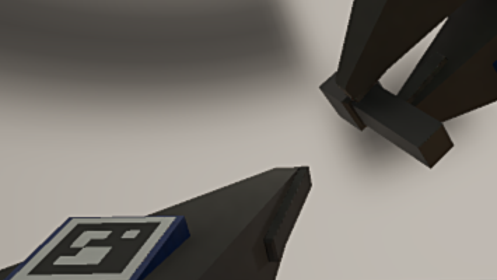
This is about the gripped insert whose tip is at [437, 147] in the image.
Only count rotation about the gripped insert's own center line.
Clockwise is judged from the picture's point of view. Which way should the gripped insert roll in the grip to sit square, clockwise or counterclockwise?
Counterclockwise

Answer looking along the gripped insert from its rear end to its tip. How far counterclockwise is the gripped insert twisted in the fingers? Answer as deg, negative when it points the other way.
8
